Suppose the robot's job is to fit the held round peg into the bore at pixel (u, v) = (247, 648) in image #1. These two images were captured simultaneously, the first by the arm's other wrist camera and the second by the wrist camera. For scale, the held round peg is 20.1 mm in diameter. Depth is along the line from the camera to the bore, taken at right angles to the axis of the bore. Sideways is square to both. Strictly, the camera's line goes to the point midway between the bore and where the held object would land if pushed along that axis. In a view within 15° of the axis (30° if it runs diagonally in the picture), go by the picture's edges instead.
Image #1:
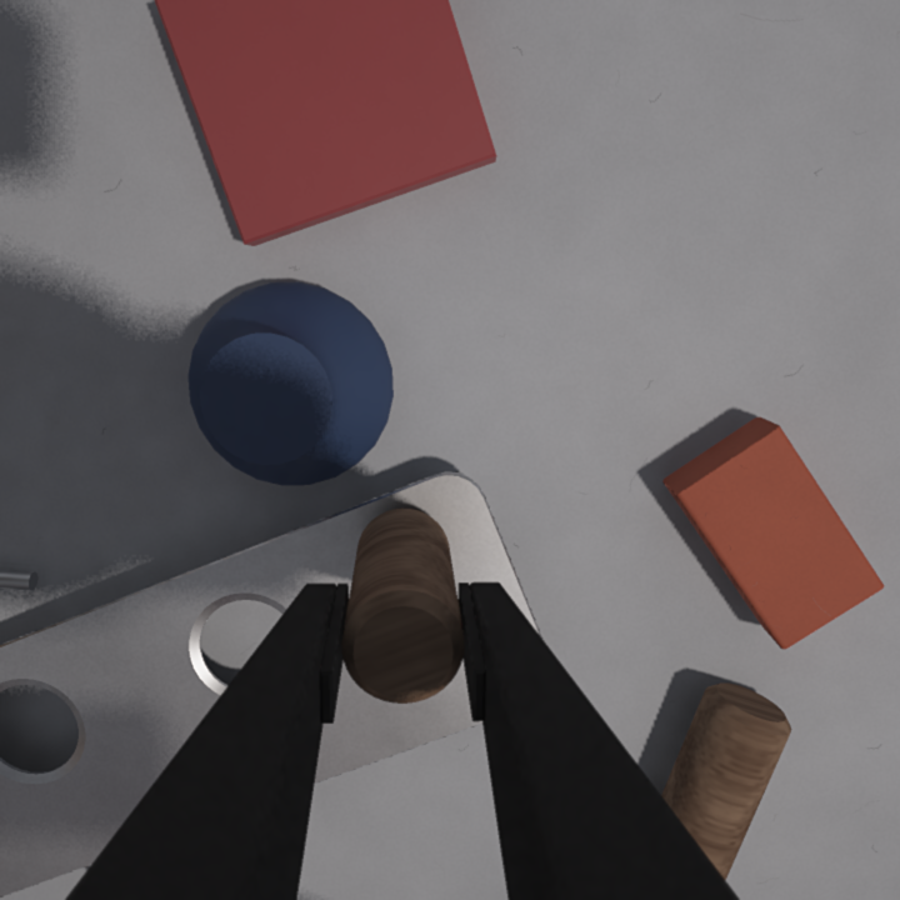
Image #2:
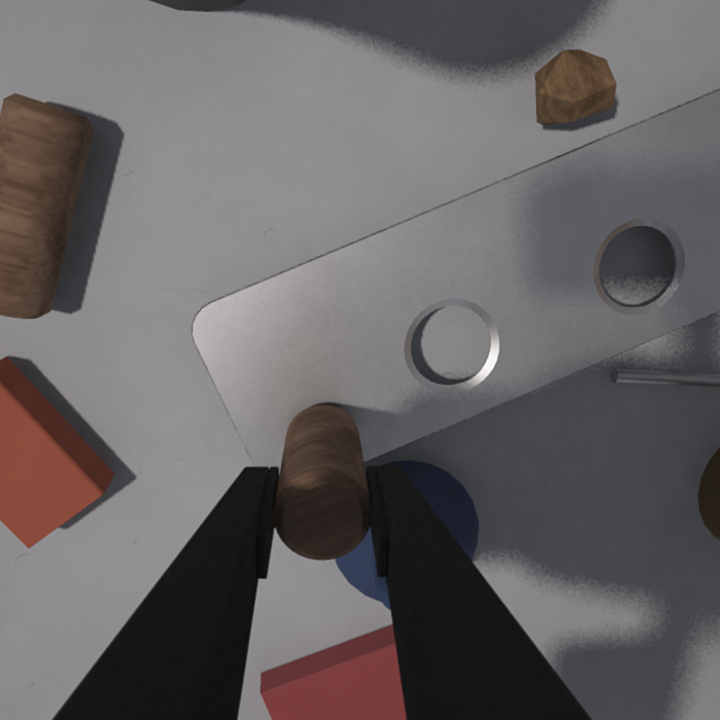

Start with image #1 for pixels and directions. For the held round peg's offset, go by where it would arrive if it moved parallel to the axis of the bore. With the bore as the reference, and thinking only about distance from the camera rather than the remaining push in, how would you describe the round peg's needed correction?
Further from the camera

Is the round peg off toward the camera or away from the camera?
toward the camera

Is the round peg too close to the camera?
Yes.

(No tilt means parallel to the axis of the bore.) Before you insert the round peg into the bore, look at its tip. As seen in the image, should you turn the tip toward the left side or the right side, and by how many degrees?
The right side, 4 degrees

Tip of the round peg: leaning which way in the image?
Left

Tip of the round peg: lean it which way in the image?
Right

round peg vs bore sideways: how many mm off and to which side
22 mm, right

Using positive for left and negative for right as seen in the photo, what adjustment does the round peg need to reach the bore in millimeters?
+22 mm

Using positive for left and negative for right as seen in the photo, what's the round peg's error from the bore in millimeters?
-22 mm
